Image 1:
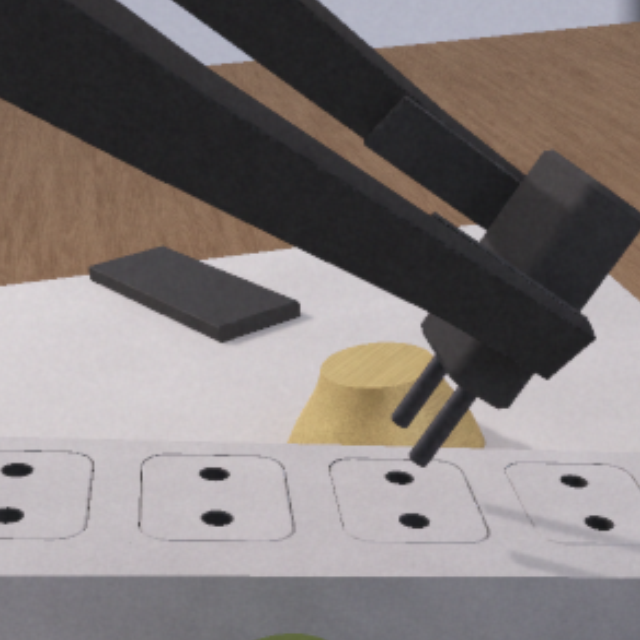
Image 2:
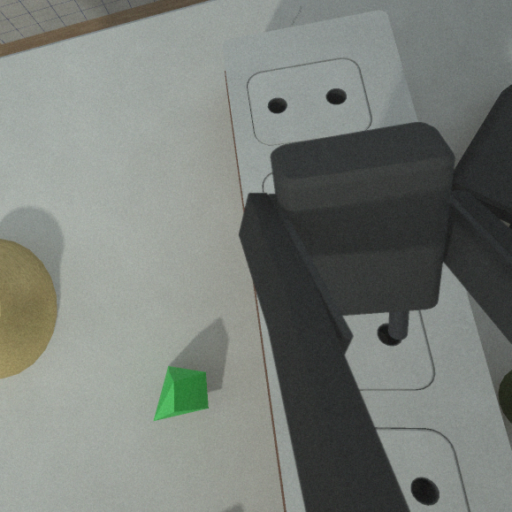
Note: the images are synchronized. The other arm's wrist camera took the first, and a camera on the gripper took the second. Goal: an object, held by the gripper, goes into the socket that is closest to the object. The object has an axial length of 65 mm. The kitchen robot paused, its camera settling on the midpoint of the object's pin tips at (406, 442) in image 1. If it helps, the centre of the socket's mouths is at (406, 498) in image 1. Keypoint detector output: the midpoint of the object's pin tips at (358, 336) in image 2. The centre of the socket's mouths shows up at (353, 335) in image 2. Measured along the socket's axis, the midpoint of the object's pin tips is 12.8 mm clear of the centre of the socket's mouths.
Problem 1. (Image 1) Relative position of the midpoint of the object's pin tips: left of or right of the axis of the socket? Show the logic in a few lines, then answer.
Leading end at (406, 442), socket at (406, 498)
Gap along the axis ≈ 12.8 mm
Pushed straight in, it lands at (400, 496)
Its miss has a component of 6.7 px left
Scale that way ≈ 4.78 px/mm
Offset = 6.7 / 4.78 = 1.4 mm
Answer: Left
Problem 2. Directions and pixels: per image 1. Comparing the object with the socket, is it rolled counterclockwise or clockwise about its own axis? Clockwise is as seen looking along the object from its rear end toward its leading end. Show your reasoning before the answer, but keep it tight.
Across its leading end, its midline runs from (398, 437) to (414, 446)
Matched to the socket, that would run from (398, 437) to (414, 447)
So it's rolled about 2° counterclockwise
Answer: Counterclockwise
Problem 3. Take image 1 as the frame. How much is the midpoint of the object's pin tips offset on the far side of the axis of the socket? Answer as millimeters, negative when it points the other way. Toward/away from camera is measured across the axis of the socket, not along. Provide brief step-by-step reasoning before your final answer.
Leading end at (406, 442), socket at (406, 498)
Gap along the axis ≈ 12.8 mm
Pushed straight in, it lands at (400, 496)
Its miss has a component of 0.8 px away from the camera
Scale that way ≈ 2.2 px/mm
Offset = 0.8 / 2.2 = 0.4 mm
Answer: 0.4
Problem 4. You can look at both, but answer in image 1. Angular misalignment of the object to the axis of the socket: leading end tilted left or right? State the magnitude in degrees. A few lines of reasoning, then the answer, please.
Leading end at (406, 442)
50 mm back along its center line: (551, 243)
If it were straight, that would be at (435, 205)
The difference has a component of 122.1 px right
At about 5.17 px/mm, that's 122.1 / 5.17 = 23.6 mm
Its rear end leans asin(23.6 / 50) = 28° that way, so its leading end points left
Answer: Left, 28 degrees
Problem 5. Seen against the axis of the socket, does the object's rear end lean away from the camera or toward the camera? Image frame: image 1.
Away
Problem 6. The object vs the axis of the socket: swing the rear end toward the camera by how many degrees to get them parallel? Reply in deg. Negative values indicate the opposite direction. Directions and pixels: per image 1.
9
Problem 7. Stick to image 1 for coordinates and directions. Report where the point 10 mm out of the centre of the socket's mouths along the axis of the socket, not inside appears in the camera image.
(411, 455)
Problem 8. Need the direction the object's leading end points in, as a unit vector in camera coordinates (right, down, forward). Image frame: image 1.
[-0.57, 0.79, 0.22]
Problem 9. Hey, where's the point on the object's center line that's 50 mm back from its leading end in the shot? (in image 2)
(356, 203)
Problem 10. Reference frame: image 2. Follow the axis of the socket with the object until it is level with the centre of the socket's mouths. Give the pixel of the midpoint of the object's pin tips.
(351, 340)
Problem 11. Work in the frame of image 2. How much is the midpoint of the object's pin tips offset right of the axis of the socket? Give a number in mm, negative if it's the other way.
-0.6
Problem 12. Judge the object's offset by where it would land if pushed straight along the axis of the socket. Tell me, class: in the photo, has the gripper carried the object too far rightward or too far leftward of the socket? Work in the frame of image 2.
It has carried it too far leftward.
